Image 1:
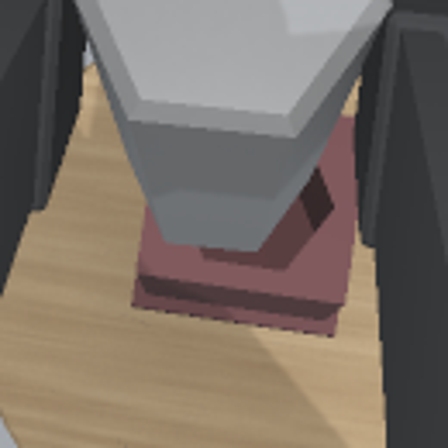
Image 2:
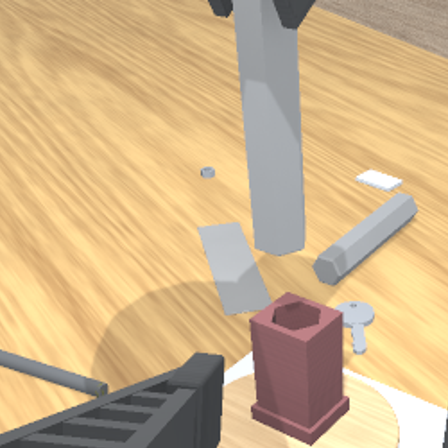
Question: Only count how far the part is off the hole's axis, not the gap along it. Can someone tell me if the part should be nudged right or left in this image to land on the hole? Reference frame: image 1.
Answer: It should be nudged right.

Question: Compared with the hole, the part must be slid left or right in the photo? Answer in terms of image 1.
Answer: Right

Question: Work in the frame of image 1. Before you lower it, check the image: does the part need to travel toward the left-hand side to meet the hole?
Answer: No

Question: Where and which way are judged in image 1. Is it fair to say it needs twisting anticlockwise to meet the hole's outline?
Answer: No

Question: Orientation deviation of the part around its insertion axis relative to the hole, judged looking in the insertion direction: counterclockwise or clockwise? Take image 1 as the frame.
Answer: counterclockwise

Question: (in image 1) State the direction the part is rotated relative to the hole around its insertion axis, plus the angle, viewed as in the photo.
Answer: counterclockwise, 2.5°
